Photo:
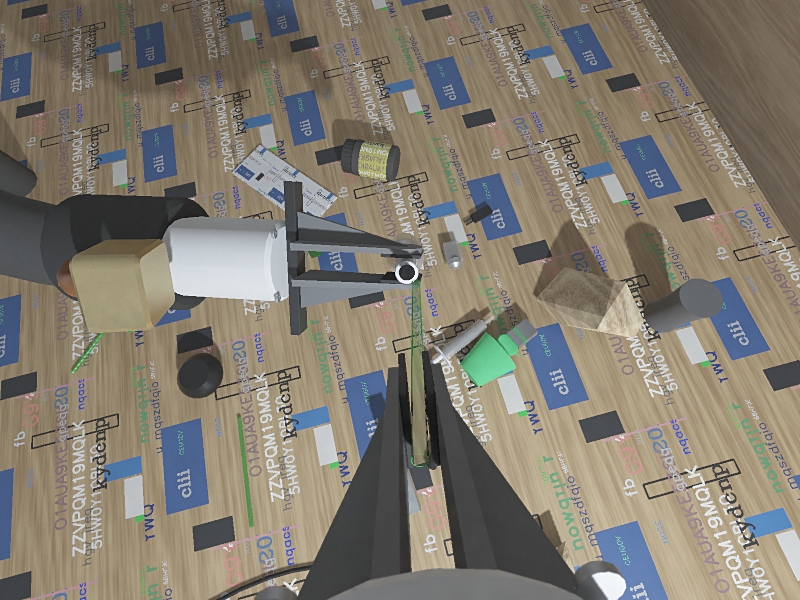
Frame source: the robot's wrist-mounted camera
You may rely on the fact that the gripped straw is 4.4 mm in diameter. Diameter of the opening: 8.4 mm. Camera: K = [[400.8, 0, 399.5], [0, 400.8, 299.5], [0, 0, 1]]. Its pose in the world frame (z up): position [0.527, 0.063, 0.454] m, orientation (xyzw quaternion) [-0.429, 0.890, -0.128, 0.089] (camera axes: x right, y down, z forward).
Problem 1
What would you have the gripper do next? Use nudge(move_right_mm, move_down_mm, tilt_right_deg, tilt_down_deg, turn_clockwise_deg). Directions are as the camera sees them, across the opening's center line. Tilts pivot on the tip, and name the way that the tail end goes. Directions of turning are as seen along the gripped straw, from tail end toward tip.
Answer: nudge(-4.3, -3.5, 2, -10, 0)
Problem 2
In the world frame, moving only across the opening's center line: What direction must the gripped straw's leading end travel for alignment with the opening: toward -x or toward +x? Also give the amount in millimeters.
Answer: 4.9 mm +x
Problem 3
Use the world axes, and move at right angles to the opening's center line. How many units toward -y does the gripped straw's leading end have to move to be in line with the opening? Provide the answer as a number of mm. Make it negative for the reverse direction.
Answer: -1.4
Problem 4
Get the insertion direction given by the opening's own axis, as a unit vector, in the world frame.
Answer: [0.46, -0.30, -0.84]
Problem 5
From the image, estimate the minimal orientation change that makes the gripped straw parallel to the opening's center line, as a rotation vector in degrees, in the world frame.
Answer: [7, 7, 1]
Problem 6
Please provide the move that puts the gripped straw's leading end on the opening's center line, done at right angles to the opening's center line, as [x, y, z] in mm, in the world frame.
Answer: [4.9, 1.4, 2.1]
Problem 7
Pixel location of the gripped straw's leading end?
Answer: x=415, y=283
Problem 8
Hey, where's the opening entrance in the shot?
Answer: x=406, y=272
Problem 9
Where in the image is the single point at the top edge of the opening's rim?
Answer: x=406, y=264
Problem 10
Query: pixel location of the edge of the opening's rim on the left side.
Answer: x=398, y=272
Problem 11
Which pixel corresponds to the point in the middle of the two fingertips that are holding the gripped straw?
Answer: x=416, y=385
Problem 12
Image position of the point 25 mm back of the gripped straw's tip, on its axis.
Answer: x=416, y=305
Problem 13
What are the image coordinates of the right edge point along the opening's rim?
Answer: x=415, y=272
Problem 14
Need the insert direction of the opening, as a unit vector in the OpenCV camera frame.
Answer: [0.00, -0.26, 0.96]
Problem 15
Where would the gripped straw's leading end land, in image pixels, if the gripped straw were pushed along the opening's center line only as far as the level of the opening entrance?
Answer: x=415, y=279
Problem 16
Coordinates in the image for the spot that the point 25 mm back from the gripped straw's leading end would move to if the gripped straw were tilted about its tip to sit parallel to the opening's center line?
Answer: x=418, y=296
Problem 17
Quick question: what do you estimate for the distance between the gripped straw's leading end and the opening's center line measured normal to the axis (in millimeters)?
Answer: 5.5
